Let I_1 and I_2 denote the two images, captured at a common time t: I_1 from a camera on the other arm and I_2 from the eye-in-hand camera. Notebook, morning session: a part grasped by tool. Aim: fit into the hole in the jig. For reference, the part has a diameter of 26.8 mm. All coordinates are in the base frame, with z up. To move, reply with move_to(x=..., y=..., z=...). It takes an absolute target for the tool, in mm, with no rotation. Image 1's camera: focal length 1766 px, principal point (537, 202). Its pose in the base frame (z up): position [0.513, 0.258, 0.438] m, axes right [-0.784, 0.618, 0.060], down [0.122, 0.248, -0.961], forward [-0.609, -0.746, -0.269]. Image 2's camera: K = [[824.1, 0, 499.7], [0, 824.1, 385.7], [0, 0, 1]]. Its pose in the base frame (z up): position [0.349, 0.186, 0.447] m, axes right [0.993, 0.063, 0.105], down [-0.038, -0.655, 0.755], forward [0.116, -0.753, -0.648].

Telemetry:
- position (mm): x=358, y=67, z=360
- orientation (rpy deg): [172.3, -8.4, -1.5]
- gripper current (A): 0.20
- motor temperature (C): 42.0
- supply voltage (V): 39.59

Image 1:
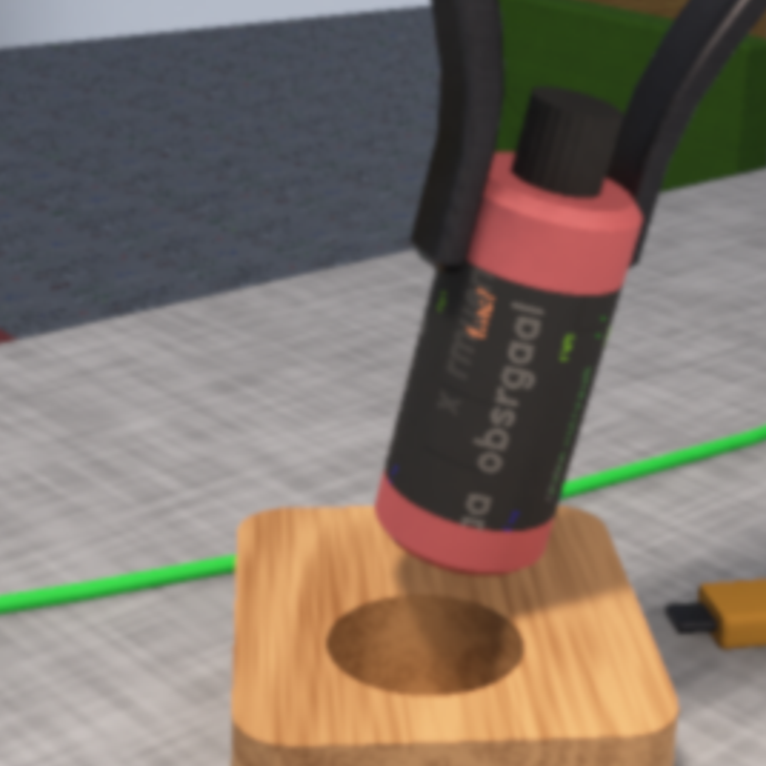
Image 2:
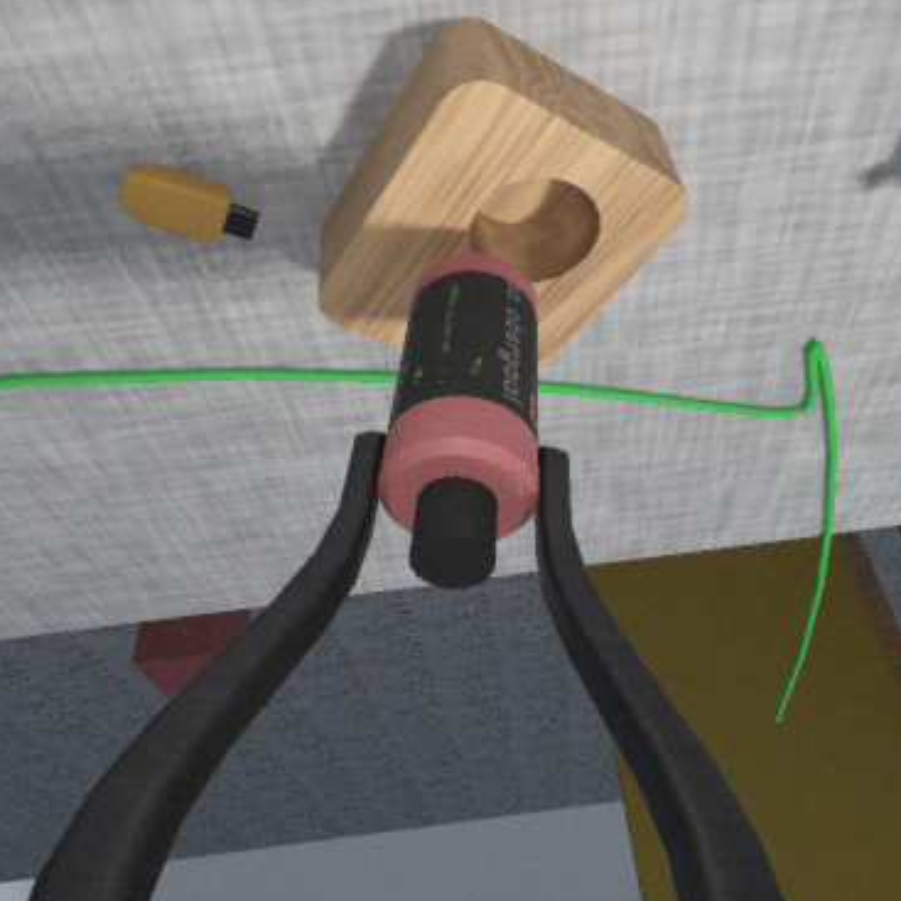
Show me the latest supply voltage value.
39.59 V
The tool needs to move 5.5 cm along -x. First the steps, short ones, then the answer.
Now at x=358, y=67, z=360
Move by x=-55, y=0, z=0
x: 358 - 55 = 303
y: 67 + 0 = 67
z: 360 + 0 = 360
So: move_to(x=303, y=67, z=360)
